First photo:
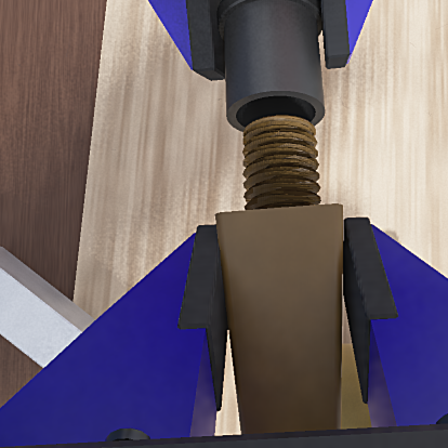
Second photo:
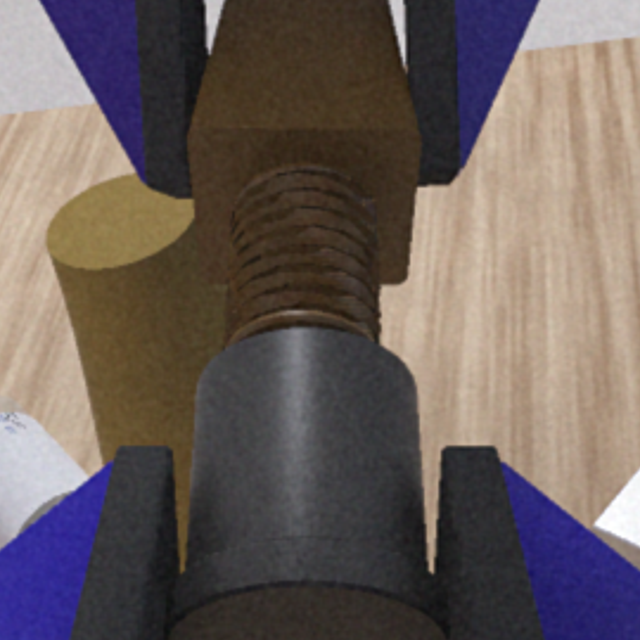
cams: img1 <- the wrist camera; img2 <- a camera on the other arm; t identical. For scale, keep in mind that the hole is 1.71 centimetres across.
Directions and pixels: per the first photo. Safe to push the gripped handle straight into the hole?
Yes. It's lined up and straight, so push it straight in.
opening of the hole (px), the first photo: (275, 115)
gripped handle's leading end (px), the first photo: (279, 131)
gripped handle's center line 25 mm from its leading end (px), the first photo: (284, 245)
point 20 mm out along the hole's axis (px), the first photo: (281, 203)
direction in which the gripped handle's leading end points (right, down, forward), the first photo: [-0.05, -0.94, 0.35]
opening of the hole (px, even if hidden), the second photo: (306, 398)
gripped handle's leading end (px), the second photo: (301, 367)
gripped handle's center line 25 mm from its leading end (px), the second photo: (304, 186)
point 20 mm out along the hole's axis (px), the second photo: (306, 245)
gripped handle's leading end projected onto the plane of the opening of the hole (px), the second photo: (301, 398)
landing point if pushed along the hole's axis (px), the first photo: (278, 115)
